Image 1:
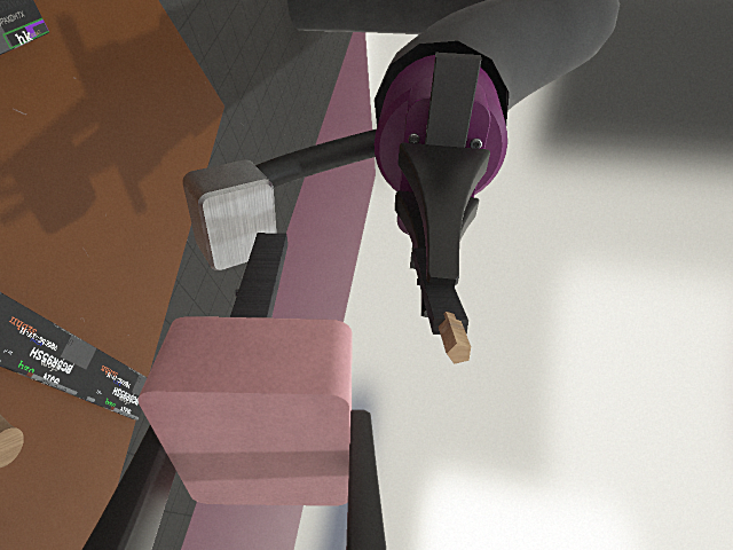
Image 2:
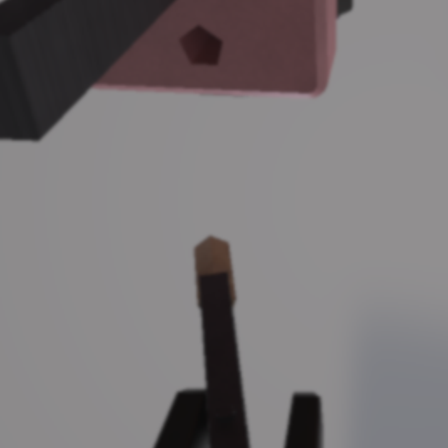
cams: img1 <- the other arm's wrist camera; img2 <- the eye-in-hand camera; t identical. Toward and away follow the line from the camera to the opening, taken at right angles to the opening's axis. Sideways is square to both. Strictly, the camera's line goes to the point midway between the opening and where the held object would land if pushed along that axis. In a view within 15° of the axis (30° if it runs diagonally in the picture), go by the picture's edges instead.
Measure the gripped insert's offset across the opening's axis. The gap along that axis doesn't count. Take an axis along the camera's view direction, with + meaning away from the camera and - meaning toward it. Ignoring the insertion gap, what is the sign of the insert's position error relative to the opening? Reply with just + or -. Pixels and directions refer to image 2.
+
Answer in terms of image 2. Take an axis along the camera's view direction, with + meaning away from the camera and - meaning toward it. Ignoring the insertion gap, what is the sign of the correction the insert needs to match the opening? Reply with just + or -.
-
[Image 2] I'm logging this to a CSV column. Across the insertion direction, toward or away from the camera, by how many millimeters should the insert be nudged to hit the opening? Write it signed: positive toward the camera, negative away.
30.7
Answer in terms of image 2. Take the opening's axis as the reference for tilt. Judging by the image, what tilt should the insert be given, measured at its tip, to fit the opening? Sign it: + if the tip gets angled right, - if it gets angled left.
15.2°
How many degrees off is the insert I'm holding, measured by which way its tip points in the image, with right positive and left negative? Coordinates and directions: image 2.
-15.2°
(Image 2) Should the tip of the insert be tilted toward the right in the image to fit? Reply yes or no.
yes
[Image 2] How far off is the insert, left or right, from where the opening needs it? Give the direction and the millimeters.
16.7 mm right
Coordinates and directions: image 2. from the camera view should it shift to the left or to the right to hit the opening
to the left
